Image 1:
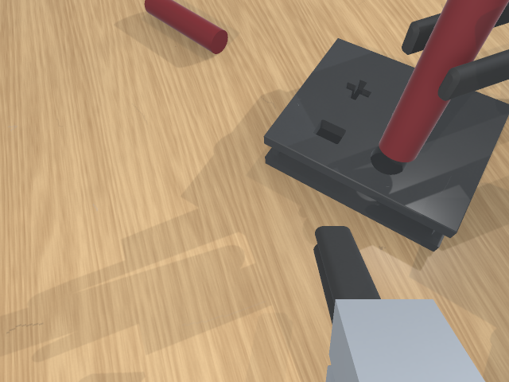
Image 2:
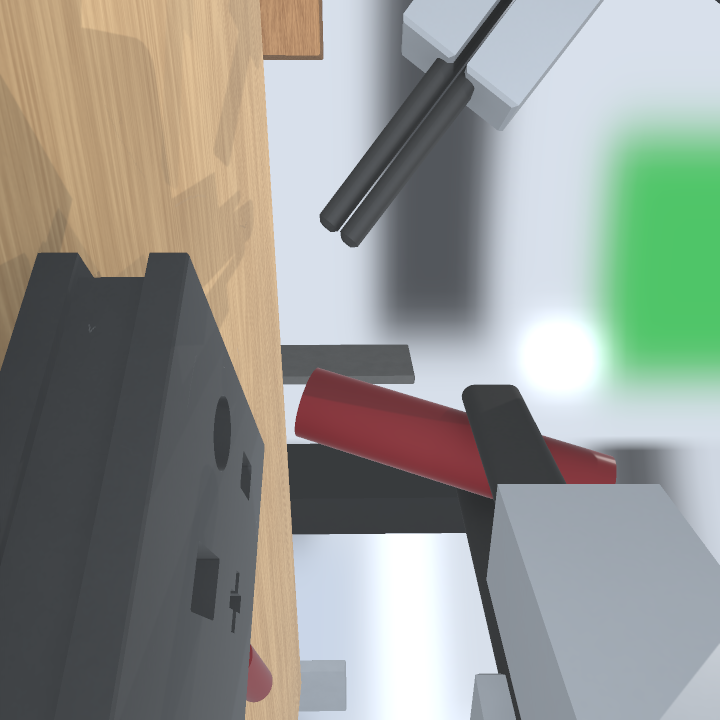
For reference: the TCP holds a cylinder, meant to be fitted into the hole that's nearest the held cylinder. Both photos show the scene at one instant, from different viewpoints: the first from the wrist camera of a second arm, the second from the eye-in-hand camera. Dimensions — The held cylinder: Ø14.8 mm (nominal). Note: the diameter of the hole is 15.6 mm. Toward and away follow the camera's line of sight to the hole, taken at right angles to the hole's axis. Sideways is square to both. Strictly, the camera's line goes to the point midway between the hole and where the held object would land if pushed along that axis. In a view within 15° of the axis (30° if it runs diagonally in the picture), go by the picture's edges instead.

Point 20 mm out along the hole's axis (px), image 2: (320, 432)
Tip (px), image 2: (308, 402)
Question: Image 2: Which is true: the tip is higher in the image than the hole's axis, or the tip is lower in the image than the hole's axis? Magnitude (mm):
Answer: Higher, 6 mm
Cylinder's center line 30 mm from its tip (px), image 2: (448, 445)
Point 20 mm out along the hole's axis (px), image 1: (402, 132)
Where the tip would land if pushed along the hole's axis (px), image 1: (386, 171)
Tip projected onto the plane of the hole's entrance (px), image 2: (224, 402)
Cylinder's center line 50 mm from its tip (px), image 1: (467, 18)
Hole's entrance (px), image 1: (388, 159)
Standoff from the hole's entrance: 17 mm
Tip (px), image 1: (397, 149)
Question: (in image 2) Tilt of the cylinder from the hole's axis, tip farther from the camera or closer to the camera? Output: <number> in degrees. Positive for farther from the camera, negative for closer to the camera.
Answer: 8
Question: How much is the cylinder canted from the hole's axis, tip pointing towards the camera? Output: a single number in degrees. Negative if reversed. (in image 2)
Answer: -8
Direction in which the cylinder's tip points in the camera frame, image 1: [-0.12, 0.67, 0.73]
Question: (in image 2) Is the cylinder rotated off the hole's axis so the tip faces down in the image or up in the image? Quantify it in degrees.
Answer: Up, 17 degrees
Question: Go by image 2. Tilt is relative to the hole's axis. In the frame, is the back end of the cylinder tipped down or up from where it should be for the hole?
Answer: down
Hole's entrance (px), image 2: (222, 433)
